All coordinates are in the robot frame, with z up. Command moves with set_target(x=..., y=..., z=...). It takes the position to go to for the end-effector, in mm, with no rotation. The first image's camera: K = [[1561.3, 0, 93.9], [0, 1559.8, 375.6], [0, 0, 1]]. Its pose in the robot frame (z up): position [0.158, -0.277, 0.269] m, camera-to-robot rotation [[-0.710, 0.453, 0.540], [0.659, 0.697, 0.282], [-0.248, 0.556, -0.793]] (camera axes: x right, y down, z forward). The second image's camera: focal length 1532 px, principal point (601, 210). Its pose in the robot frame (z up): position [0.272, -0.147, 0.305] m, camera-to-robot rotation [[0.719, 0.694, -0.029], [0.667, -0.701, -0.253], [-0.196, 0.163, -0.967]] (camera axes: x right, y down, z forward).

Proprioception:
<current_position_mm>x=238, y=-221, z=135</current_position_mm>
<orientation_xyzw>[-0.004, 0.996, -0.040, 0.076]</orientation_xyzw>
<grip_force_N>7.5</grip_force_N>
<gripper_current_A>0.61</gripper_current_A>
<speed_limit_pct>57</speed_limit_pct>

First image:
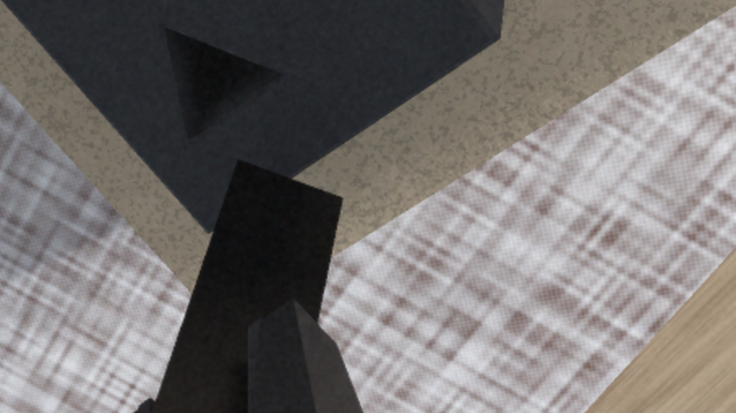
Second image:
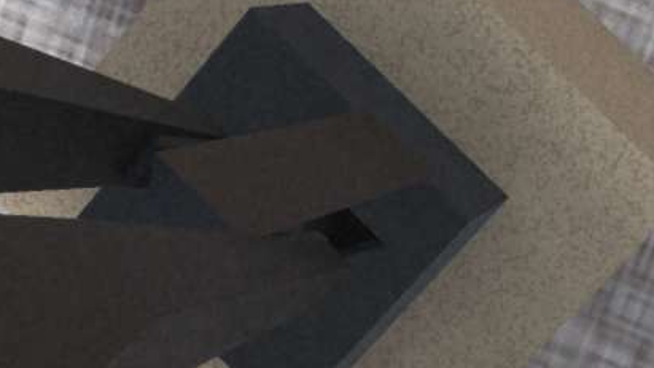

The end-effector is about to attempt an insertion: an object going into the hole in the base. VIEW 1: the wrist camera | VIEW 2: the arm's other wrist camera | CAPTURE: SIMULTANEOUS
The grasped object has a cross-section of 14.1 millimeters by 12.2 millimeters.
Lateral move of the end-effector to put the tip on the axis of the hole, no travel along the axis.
set_target(x=237, y=-238, z=135)
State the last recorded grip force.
7.5 N
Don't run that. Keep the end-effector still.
set_target(x=238, y=-221, z=135)
